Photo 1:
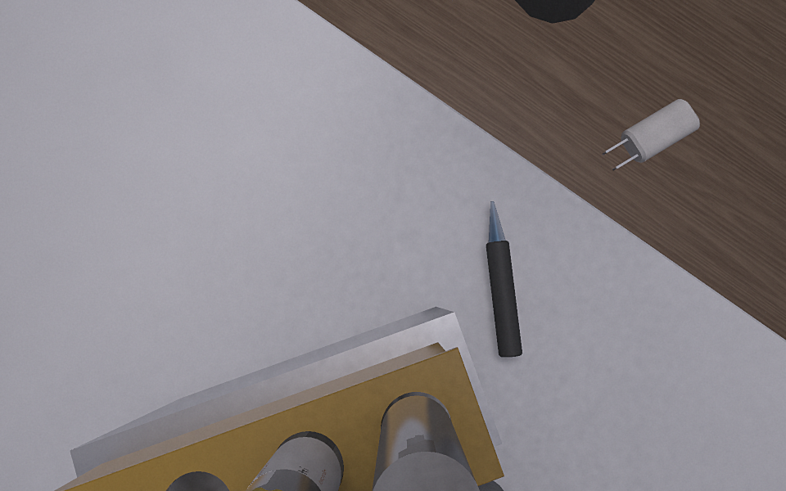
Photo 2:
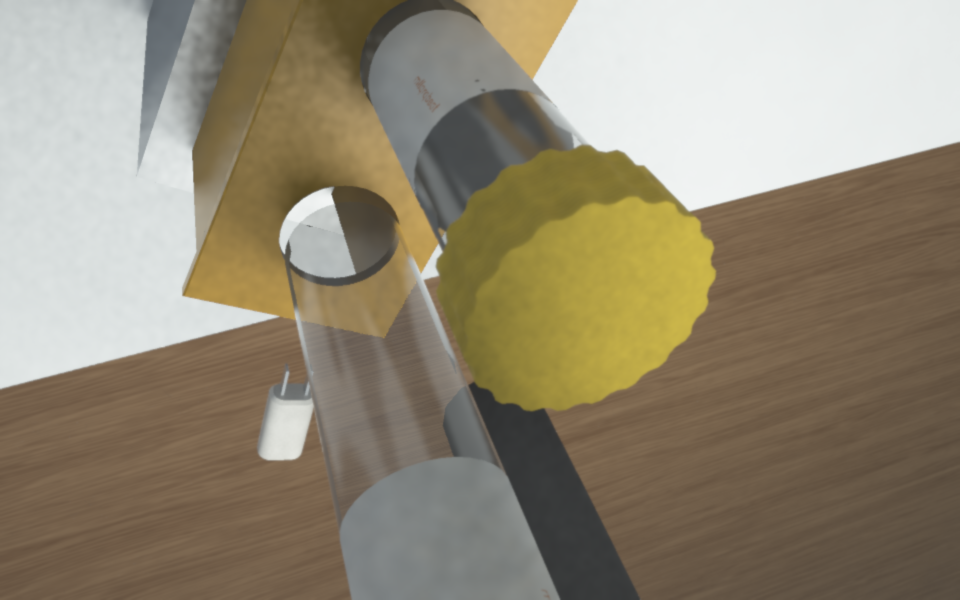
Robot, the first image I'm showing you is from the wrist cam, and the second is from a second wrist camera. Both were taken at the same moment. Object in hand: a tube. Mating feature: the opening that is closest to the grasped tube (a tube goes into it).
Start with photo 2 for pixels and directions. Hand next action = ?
It's lined up and straight, so slide it straight in.

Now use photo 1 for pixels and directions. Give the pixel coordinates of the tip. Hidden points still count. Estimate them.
(416, 432)

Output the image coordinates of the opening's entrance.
(416, 428)

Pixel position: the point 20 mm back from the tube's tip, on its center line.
(419, 450)

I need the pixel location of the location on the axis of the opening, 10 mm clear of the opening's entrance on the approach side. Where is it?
(417, 436)

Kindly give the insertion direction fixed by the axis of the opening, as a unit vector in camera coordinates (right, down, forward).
[0.00, 0.11, 0.99]

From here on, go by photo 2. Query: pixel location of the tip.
(345, 251)

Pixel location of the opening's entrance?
(341, 238)

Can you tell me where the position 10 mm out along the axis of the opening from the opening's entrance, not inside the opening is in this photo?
(350, 267)

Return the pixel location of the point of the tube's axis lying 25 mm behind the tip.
(371, 333)

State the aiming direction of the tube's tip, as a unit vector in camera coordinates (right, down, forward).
[-0.31, -0.61, 0.73]

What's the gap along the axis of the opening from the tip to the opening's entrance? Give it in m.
0.0045 m

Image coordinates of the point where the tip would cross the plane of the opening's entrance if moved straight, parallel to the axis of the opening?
(341, 238)

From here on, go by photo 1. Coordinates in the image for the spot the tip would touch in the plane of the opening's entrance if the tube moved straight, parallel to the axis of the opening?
(416, 428)
